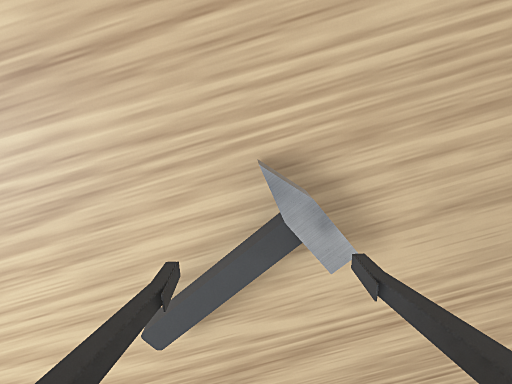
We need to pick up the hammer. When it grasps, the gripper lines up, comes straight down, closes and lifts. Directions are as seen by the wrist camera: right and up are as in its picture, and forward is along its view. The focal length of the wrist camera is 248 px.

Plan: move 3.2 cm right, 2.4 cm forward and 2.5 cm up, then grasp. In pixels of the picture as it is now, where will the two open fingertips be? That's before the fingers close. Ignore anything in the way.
(236, 222) and (383, 216)

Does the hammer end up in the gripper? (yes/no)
yes

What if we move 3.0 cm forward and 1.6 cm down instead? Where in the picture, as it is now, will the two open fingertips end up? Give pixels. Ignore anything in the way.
(192, 278) and (335, 272)

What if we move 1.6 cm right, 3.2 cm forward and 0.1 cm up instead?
(216, 252) and (356, 246)

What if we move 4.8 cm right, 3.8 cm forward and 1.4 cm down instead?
(259, 271) and (395, 265)

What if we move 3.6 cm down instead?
(179, 328) and (351, 319)

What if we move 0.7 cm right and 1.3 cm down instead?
(191, 290) and (362, 282)

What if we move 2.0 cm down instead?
(179, 303) and (351, 294)

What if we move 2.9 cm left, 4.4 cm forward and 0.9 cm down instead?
(159, 262) and (292, 256)

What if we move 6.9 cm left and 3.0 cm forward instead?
(96, 255) and (240, 249)
